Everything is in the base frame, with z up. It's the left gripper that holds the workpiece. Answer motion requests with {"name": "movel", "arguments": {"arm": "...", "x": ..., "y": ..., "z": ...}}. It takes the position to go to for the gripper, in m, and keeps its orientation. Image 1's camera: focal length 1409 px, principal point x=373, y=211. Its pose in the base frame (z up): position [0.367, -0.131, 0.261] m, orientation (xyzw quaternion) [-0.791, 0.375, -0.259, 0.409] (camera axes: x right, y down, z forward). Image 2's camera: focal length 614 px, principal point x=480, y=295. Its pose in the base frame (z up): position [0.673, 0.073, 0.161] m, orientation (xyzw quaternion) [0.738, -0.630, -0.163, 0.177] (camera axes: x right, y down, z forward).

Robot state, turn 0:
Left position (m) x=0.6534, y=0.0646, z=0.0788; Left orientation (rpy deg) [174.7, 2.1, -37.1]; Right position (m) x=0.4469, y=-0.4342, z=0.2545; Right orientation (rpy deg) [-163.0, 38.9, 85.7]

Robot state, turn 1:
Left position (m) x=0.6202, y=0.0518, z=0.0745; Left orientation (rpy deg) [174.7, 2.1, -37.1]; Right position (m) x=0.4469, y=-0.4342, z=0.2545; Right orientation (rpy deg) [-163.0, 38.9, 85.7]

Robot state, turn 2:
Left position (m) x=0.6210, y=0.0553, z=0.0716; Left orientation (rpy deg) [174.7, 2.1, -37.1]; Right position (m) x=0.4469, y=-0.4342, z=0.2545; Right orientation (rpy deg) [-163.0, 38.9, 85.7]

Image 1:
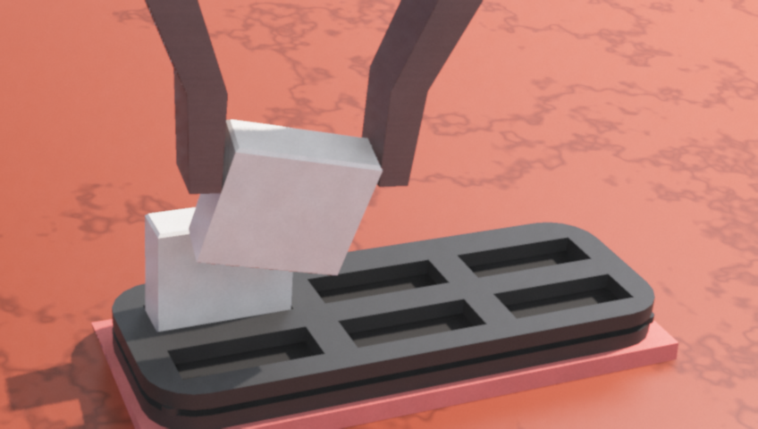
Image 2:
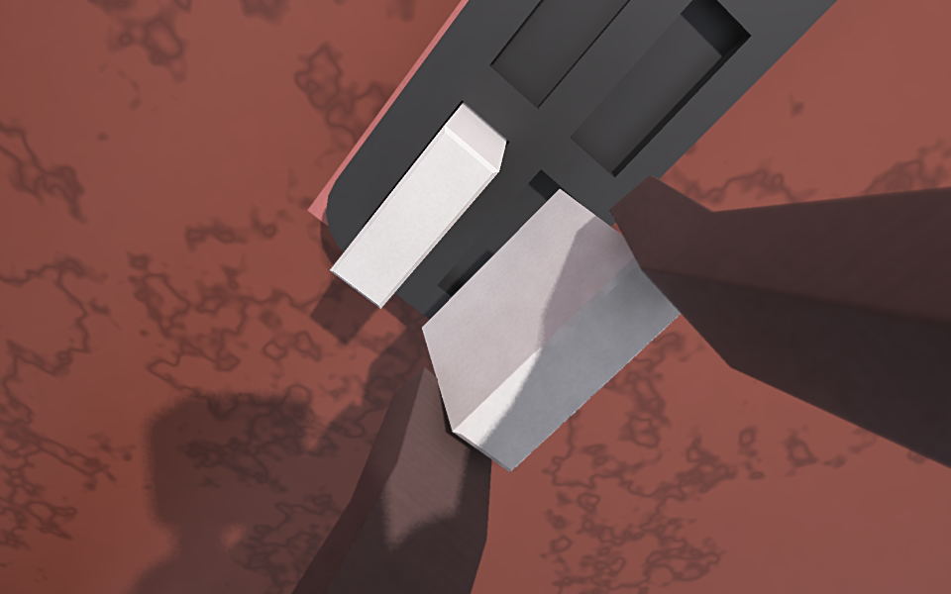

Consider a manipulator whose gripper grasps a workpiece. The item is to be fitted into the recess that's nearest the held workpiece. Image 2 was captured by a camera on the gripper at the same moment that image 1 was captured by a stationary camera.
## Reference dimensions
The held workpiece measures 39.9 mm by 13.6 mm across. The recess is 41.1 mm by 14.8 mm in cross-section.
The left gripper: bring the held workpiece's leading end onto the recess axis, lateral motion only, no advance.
{"name": "movel", "arguments": {"arm": "left", "x": 0.6165, "y": 0.0561, "z": 0.0717}}

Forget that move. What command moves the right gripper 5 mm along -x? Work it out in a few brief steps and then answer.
Now at x=0.4469, y=-0.4342, z=0.2545
Move by x=-0.0050, y=0.0000, z=0.0000
x: 0.4469 - 0.0050 = 0.4419
y: -0.4342 + 0.0000 = -0.4342
z: 0.2545 + 0.0000 = 0.2545
So: {"name": "movel", "arguments": {"arm": "right", "x": 0.4419, "y": -0.4342, "z": 0.2545}}

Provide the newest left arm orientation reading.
[174.7, 2.1, -37.1]
